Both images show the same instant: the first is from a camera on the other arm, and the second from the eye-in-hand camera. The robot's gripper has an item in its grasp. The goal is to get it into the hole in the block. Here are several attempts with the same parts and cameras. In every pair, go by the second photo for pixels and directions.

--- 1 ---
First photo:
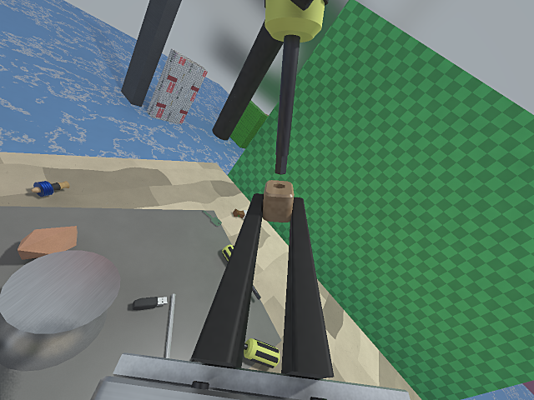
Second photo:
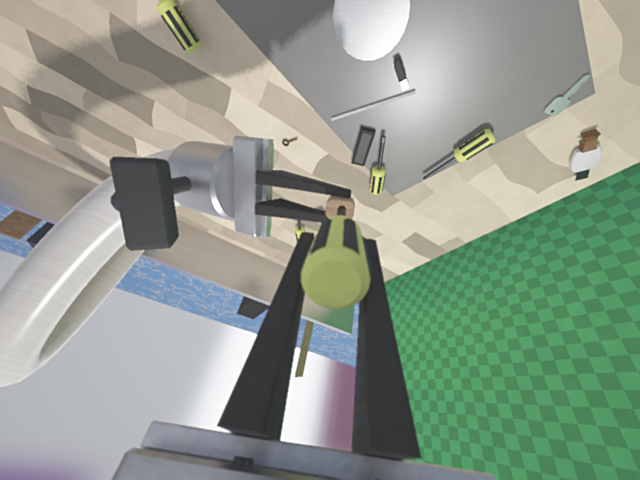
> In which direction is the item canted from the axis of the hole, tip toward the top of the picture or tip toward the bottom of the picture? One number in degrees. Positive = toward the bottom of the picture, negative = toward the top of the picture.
0.0
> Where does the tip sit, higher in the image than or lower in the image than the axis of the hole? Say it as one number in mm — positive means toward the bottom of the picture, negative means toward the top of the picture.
0
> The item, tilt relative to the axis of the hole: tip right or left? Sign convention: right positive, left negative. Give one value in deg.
0.0
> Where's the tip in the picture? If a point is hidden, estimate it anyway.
(341, 211)
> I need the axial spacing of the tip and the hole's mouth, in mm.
8 mm

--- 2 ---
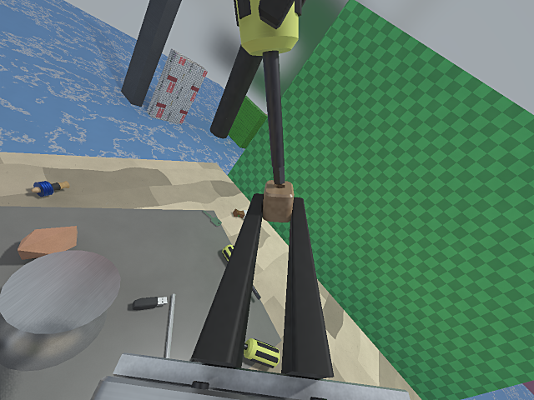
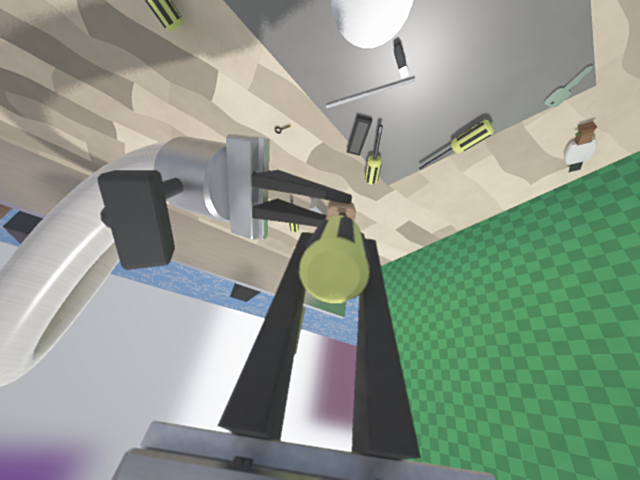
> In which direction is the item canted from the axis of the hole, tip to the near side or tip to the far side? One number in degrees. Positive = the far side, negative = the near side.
8.7
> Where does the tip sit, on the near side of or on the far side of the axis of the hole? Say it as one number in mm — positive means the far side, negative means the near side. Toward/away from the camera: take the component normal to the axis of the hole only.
0
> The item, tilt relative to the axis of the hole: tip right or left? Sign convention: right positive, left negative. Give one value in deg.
2.1
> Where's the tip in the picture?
(342, 217)
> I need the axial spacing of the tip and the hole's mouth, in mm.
2 mm

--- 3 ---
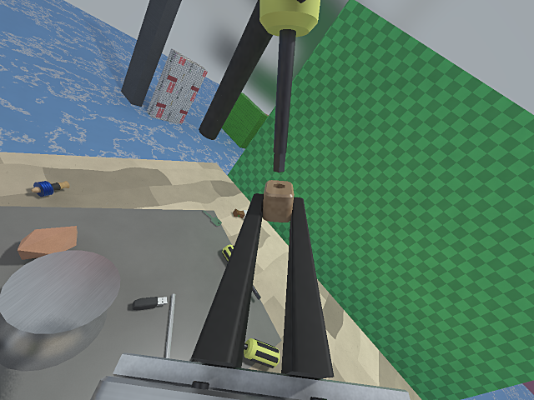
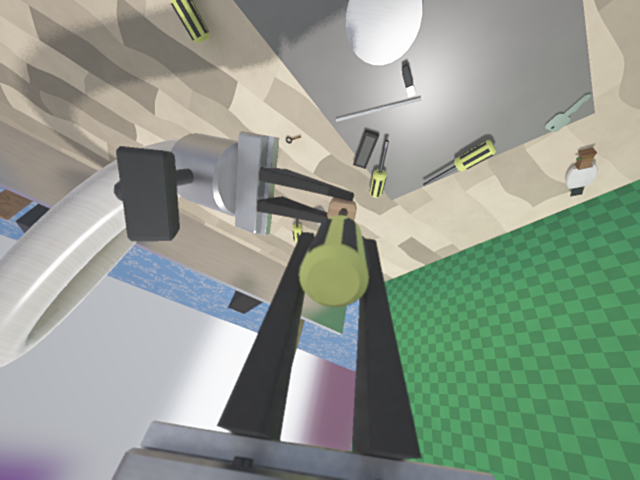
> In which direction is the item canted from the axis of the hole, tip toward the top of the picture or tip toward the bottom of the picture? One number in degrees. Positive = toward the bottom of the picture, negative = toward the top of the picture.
1.0
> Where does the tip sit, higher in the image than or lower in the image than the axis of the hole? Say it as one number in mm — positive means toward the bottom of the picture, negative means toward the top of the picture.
-1
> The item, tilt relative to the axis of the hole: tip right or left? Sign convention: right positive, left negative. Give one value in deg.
0.9
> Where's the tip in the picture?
(342, 213)
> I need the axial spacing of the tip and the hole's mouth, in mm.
9 mm

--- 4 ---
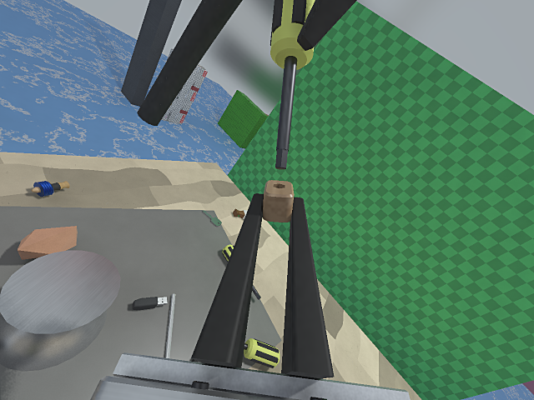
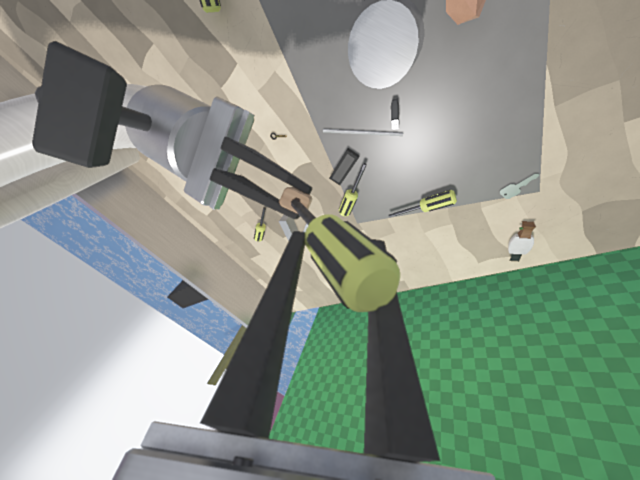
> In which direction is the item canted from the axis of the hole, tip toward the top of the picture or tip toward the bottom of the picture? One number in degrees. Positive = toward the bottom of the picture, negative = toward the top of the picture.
-11.5
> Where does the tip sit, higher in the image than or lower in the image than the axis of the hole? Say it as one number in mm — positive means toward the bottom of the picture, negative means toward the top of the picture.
0
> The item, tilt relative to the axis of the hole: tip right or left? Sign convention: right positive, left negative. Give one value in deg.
-23.2
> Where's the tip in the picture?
(294, 202)
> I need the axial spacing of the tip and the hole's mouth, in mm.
10 mm

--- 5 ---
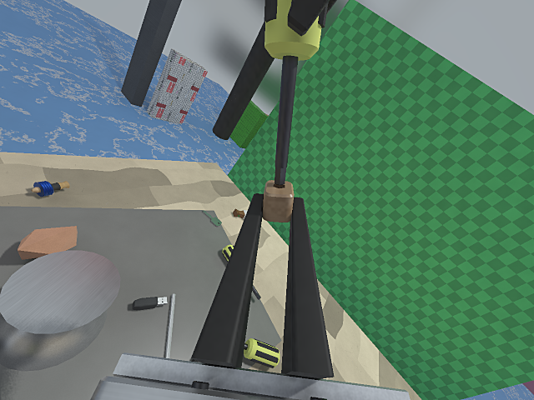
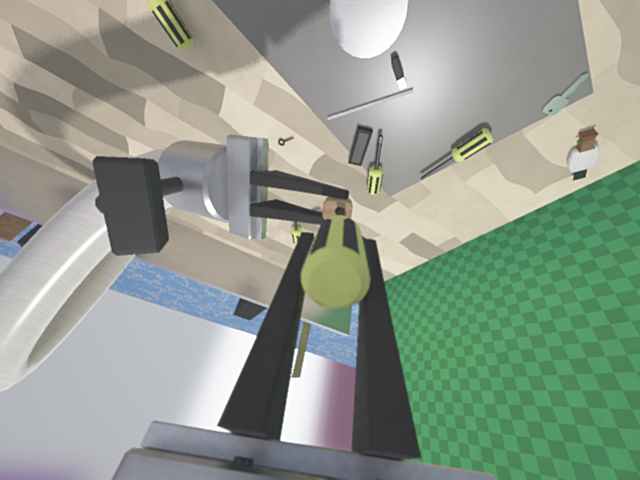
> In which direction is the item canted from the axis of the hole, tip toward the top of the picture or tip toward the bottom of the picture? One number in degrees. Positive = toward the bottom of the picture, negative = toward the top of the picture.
0.0
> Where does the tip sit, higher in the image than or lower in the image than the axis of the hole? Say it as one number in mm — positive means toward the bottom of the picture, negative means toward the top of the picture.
0
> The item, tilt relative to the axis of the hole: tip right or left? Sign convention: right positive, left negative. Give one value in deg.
0.8
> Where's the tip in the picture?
(341, 211)
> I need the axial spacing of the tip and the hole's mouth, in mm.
1 mm

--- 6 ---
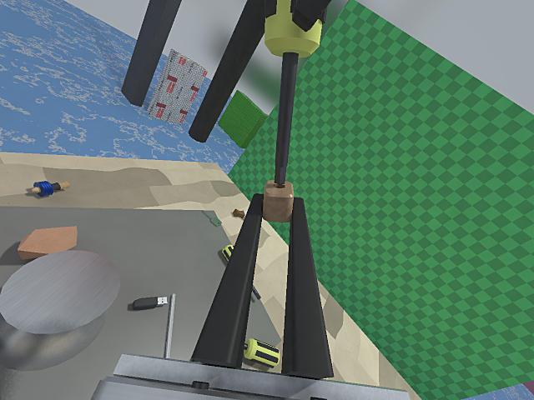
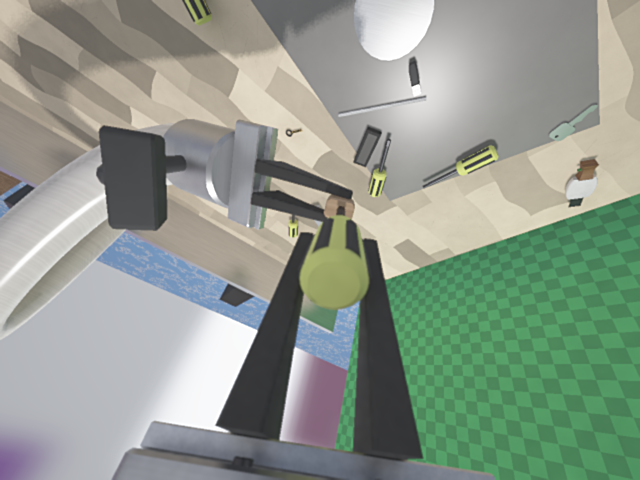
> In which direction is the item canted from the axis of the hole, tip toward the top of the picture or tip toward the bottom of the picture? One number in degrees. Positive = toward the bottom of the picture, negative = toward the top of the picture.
0.0
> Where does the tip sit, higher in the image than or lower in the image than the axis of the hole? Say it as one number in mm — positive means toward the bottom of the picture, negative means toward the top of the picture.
0
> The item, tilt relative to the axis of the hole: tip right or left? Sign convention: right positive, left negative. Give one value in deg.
0.0
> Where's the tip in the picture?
(341, 210)
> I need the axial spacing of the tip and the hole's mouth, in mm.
2 mm
